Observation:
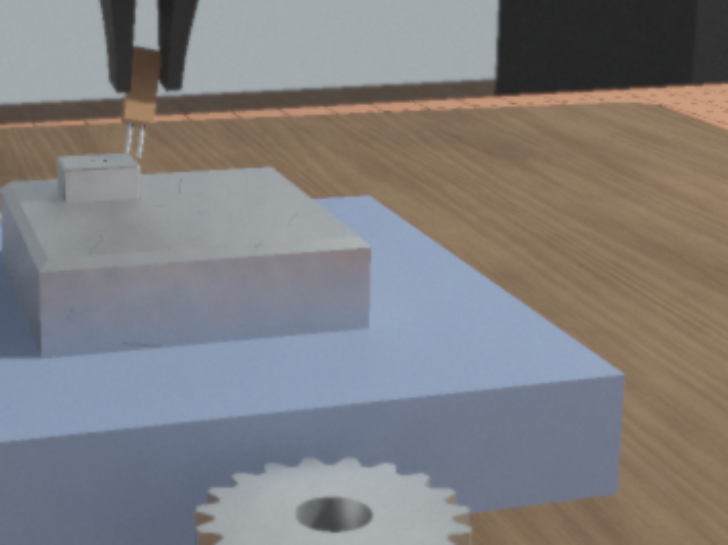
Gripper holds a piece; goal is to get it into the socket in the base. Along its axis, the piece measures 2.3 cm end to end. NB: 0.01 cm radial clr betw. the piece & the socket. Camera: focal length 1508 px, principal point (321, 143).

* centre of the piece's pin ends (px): (132, 155)
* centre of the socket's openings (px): (98, 160)
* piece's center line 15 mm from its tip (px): (141, 86)
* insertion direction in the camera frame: [-0.01, 0.98, 0.21]
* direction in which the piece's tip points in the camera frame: [-0.09, 0.95, -0.29]
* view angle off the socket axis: 77 deg
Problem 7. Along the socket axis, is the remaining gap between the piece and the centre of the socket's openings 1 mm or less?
yes
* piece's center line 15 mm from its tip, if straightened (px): (131, 83)
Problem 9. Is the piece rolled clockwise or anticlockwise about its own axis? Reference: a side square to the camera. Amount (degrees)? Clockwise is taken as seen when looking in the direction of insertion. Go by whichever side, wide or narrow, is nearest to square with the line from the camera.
Unclear from this view: somewhere between 4 deg clockwise and 50 deg anticlockwise. A closer look or another angle would help.
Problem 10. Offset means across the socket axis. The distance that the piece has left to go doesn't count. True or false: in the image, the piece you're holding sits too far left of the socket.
False
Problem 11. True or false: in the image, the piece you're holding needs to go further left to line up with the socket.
True
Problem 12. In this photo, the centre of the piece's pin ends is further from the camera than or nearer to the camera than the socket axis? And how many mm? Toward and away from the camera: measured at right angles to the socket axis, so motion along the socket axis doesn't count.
1.4 mm further
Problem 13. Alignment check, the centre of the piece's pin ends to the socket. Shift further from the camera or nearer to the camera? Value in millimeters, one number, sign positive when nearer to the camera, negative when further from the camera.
1.4
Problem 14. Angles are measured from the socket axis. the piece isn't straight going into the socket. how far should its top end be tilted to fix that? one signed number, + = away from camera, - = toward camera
-28°
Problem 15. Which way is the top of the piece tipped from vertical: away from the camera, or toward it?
away
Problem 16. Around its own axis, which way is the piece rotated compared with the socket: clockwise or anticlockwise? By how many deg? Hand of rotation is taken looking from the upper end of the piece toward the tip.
Can't tell exactly from this view: somewhere between 15 deg clockwise and 39 deg anticlockwise. A closer look or another angle would help.
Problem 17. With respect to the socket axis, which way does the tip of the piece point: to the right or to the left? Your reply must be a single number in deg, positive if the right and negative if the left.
-8
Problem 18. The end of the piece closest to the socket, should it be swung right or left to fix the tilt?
It should be swung right.
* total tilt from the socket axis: 29 deg
